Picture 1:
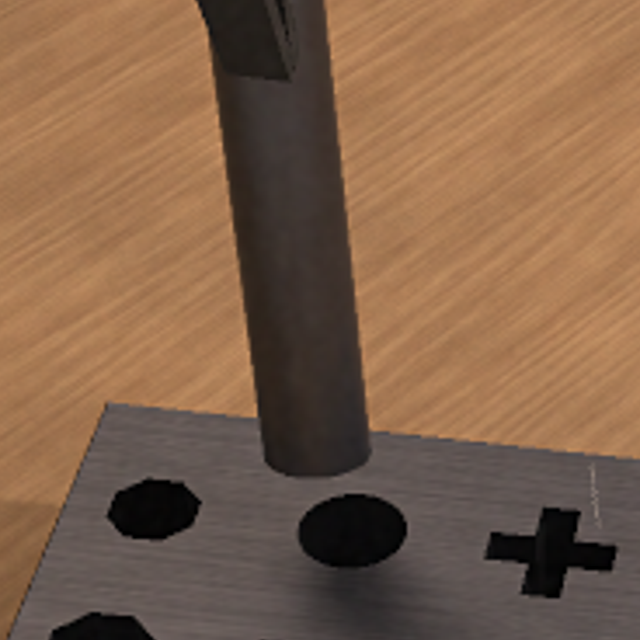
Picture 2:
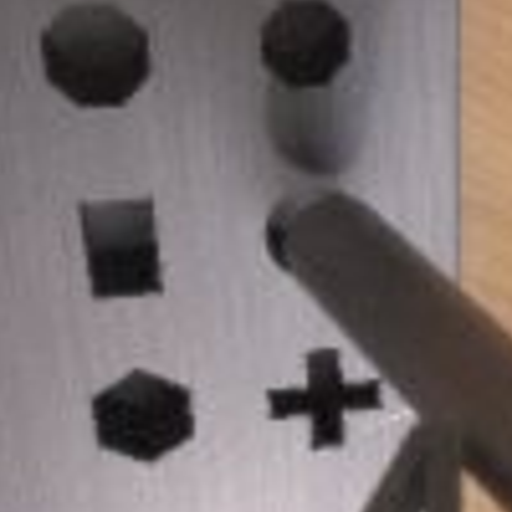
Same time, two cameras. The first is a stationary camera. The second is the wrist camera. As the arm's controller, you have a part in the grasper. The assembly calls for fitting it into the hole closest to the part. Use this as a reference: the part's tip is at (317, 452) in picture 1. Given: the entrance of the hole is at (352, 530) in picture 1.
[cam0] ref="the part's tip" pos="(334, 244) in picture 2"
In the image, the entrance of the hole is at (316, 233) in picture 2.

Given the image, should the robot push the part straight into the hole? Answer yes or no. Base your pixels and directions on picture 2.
No. Tilt the part's back end 13° to the left, pivoting on its tip. Shift the part 2 mm to the left and 3 mm away from the viewer. Then slide it straight in.
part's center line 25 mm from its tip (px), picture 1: (297, 277)
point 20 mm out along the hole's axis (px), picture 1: (337, 417)
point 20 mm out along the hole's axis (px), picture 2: (334, 294)
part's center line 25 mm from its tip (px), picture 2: (402, 313)
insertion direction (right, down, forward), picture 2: [-0.20, -0.53, 0.83]
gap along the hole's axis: 12 mm
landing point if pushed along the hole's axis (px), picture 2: (323, 209)
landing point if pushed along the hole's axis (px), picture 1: (327, 522)
